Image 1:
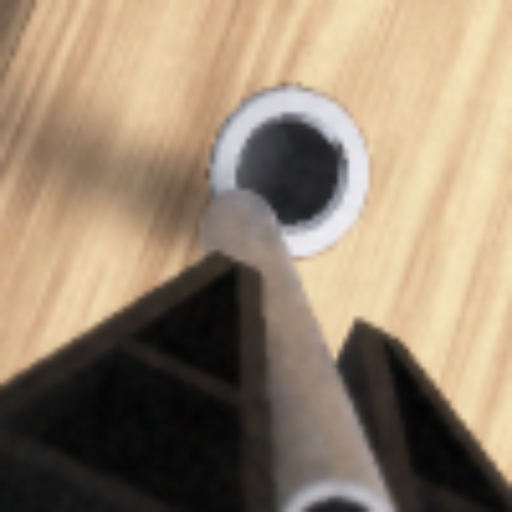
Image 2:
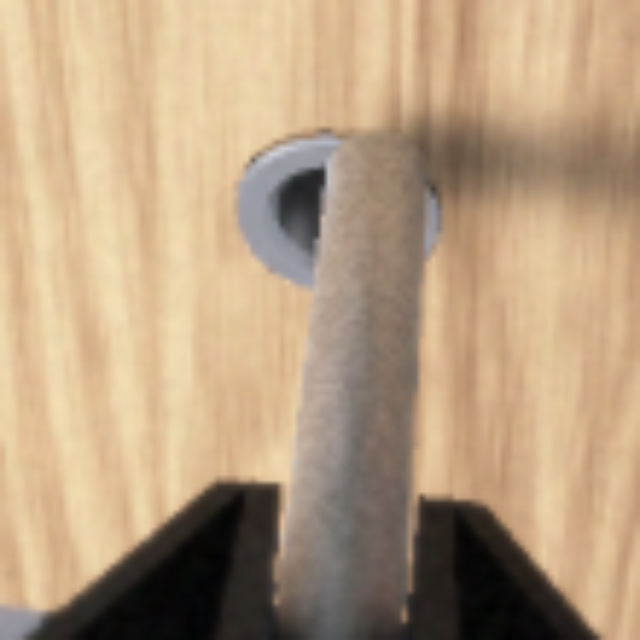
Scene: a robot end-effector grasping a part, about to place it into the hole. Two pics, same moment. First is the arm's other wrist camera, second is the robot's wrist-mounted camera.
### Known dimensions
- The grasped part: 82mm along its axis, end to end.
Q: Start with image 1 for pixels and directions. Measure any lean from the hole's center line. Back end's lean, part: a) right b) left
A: b
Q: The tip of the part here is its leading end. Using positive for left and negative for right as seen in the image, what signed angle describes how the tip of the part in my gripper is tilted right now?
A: -6°
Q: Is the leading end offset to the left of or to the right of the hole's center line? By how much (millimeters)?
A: 5.1 mm left
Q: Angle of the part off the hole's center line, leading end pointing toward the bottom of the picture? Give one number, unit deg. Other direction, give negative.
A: -5
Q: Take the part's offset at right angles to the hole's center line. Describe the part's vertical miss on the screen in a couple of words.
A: Too far down
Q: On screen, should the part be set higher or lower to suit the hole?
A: higher
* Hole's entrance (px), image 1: [292, 172]
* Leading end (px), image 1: [238, 231]
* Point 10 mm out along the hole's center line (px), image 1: [315, 181]
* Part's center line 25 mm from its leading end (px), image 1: [257, 295]
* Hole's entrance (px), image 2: [335, 222]
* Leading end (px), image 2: [377, 173]
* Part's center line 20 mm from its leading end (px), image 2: [362, 353]
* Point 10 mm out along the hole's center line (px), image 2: [316, 320]
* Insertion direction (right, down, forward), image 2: [0.14, -0.68, 0.72]
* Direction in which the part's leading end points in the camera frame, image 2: [0.07, -0.59, 0.80]
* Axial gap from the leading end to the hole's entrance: 1.5 mm
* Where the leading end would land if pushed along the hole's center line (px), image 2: [380, 159]
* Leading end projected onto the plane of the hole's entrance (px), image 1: [235, 229]
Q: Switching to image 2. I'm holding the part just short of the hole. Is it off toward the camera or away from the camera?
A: It's off toward the camera.
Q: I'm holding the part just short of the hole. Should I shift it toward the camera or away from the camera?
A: I should shift it away from the camera.
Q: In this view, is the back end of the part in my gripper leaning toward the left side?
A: No
